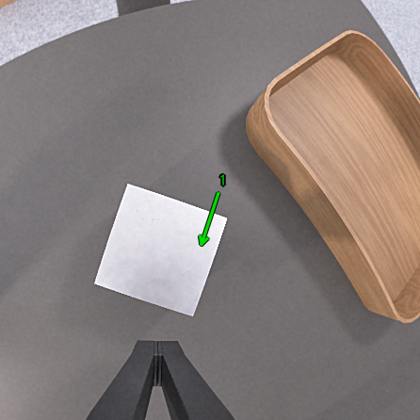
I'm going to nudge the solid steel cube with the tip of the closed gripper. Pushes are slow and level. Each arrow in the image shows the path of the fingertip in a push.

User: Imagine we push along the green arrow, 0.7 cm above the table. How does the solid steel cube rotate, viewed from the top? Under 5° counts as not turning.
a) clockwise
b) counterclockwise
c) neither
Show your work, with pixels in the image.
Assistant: The push goes from [218, 193] to [201, 244].
In the image, it goes mostly down.
The center of mass is at [159, 249].
The push's line passes right of the center of mass.
Pushing down, right of the center of mass, turns it clockwise.
Answer: a
